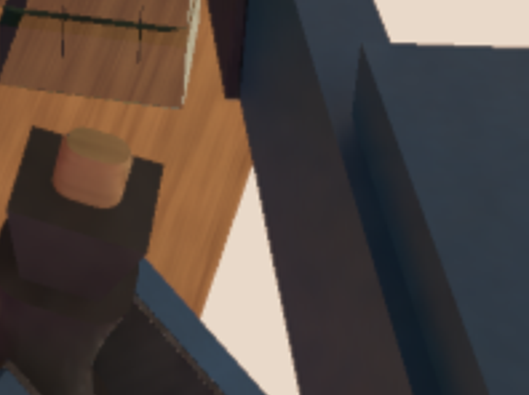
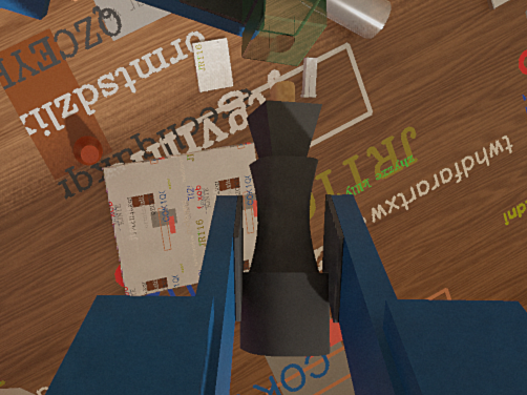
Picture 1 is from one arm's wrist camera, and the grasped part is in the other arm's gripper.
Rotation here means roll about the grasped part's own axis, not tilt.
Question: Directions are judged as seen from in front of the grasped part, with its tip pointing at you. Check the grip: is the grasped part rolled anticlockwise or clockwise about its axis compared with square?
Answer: anticlockwise
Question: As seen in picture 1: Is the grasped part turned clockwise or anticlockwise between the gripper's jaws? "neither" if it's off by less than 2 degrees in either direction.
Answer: anticlockwise
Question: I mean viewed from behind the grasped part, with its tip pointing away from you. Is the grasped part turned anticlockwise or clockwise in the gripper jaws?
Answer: clockwise
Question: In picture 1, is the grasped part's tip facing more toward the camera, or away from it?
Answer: toward
